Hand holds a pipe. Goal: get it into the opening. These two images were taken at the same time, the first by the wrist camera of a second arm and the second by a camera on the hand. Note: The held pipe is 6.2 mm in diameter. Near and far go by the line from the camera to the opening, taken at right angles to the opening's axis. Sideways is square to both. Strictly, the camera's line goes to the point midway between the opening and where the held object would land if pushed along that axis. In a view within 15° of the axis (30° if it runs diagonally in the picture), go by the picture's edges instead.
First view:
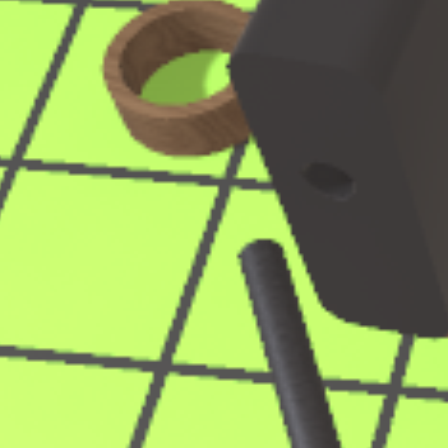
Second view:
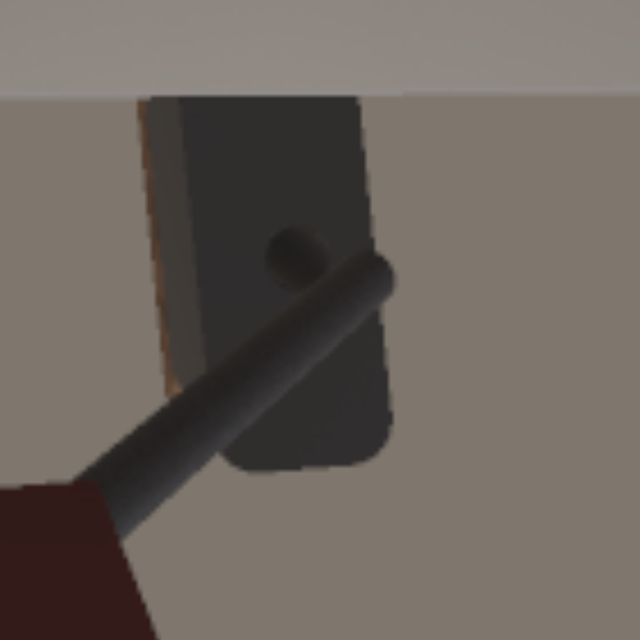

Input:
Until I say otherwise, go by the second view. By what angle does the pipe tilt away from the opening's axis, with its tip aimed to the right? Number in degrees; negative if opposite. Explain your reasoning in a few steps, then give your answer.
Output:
Tip at (368, 276)
50 mm back along its center line: (192, 427)
If it were straight, that would be at (522, 411)
The difference has a component of 305.2 px to the left
At about 11.12 px/mm, that's 305.2 / 11.12 = 27.4 mm
Its rear end leans asin(27.4 / 50) = 33° that way, so its tip points to the right
Answer: 33
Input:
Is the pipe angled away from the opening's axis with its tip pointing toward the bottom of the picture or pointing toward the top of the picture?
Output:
Up
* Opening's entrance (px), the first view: (328, 181)
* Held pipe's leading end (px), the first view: (261, 254)
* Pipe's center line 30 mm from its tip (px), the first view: (309, 424)
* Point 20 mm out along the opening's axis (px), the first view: (277, 295)
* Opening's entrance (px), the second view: (297, 257)
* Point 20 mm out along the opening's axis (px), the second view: (340, 299)
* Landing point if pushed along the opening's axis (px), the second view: (338, 249)
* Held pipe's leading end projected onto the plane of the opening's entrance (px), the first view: (296, 177)
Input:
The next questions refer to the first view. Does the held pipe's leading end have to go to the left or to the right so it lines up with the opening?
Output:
Right
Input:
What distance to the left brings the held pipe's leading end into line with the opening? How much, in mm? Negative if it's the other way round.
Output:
-4.2
